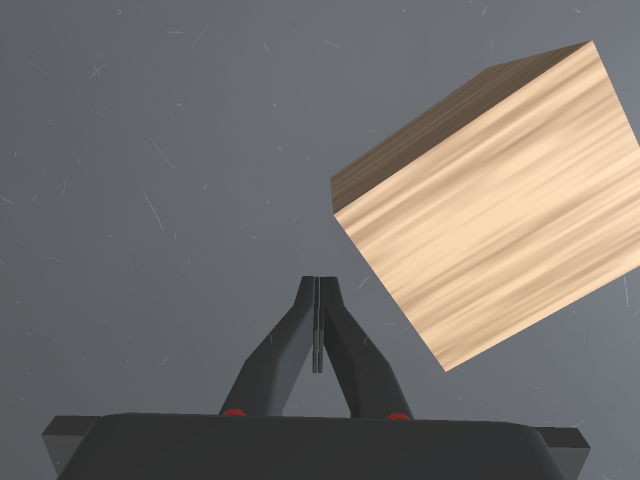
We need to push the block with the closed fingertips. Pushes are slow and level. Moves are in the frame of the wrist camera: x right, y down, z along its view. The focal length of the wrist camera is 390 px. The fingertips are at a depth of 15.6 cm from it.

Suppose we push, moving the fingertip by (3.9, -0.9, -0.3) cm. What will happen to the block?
It slides, and turns counterclockwise by about 20° (seen from above).

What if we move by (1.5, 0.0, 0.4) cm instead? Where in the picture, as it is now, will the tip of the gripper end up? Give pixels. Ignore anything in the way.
(355, 293)

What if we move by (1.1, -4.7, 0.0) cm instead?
(346, 177)

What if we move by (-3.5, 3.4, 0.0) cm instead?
(231, 380)

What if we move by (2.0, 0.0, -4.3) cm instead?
(388, 316)
